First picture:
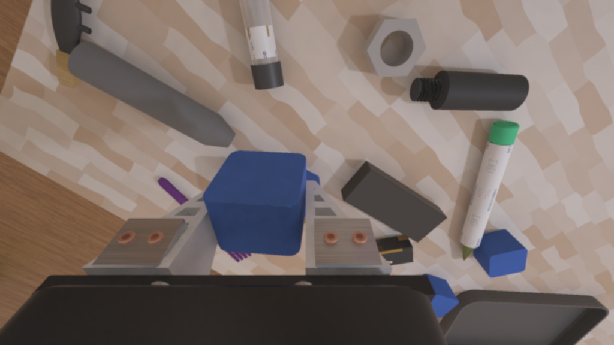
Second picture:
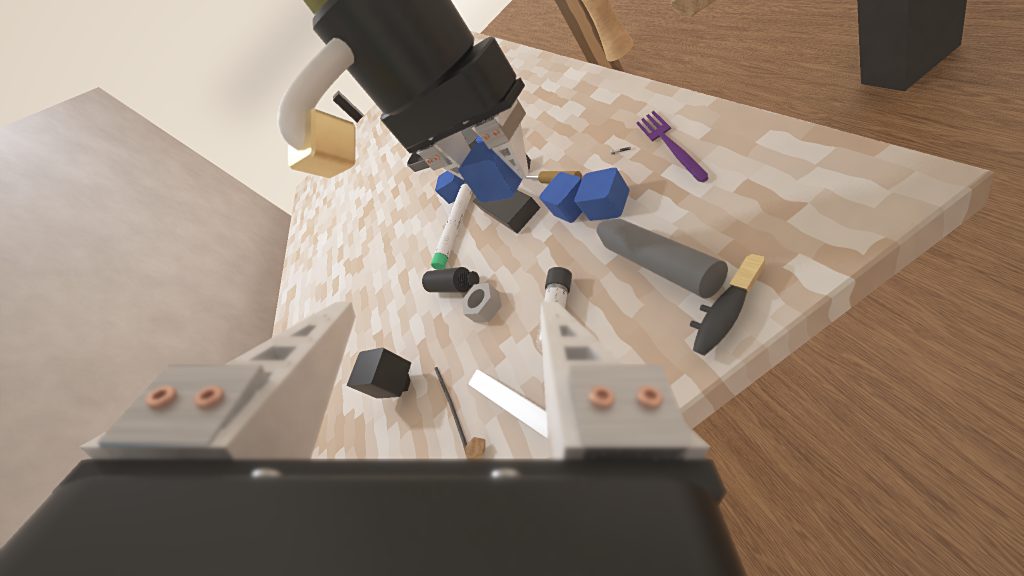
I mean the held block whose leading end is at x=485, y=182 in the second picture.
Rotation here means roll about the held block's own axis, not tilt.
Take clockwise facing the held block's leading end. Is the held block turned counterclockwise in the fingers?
no
